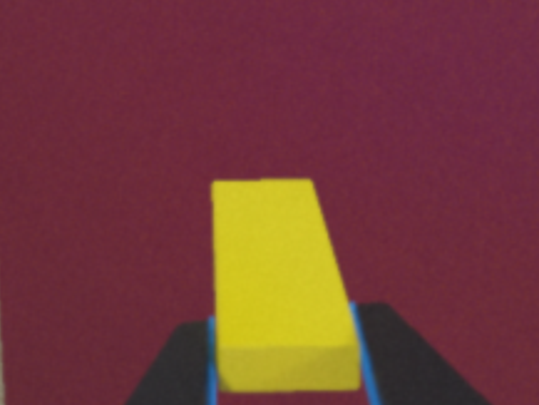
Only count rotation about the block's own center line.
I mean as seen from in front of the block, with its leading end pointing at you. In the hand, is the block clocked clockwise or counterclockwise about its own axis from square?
Counterclockwise

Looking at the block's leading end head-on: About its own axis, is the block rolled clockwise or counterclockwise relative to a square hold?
Counterclockwise
